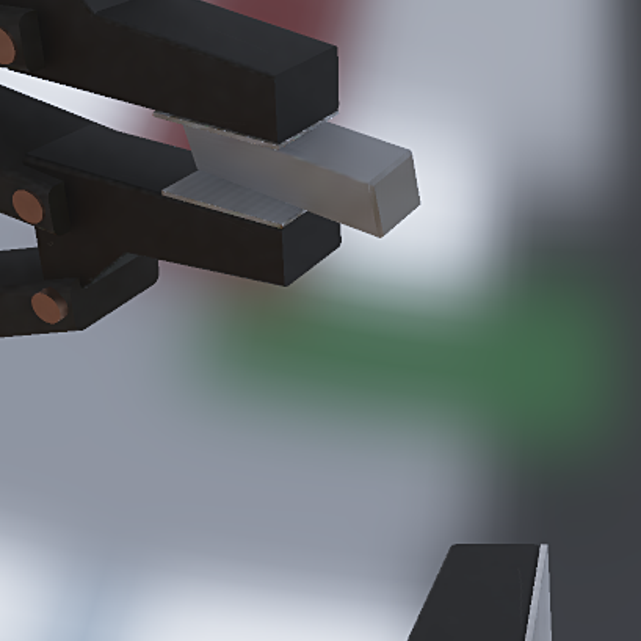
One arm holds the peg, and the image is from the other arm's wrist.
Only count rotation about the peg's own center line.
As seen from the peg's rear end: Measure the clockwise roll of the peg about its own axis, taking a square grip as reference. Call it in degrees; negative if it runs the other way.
13.4

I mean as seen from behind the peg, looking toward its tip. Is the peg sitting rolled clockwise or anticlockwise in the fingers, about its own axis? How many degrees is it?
clockwise, 13.4°
